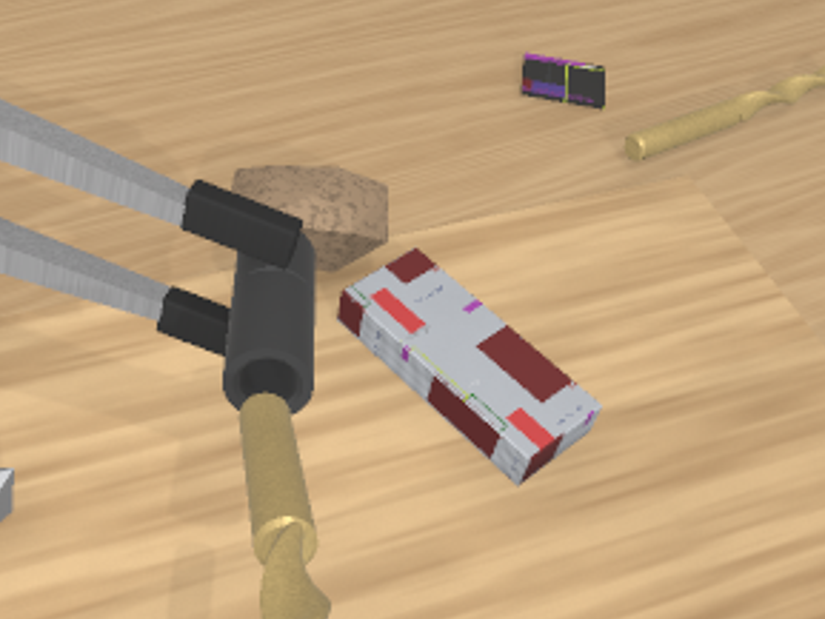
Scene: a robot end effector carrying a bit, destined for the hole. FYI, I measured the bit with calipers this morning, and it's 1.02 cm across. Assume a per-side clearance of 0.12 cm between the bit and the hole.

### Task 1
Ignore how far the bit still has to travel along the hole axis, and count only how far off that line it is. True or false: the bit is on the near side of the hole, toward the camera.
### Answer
True
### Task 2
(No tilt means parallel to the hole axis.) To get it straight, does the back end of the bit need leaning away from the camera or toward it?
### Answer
Away from the camera
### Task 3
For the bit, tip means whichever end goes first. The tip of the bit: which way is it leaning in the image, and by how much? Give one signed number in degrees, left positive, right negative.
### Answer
6°
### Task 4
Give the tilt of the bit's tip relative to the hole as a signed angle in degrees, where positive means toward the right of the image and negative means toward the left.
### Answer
-6°
